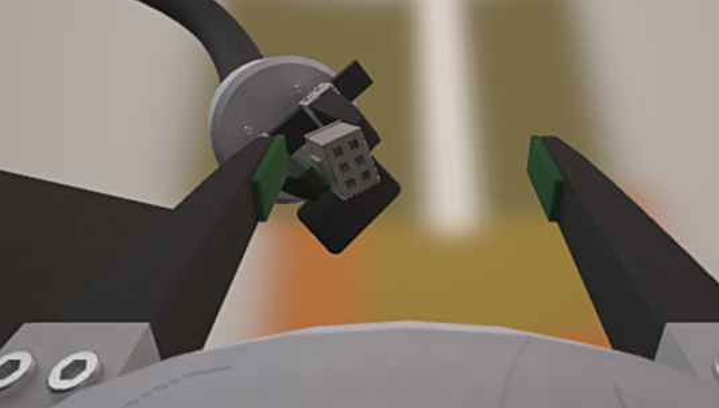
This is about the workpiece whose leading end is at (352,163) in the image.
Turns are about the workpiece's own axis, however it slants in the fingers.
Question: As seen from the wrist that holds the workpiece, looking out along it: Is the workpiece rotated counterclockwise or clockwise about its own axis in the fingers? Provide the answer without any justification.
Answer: Counterclockwise

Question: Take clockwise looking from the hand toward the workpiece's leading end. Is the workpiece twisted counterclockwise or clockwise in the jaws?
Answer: Counterclockwise

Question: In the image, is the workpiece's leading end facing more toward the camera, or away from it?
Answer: Toward

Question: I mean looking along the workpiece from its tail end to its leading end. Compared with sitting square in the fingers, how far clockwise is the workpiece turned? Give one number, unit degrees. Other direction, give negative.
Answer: -18.5
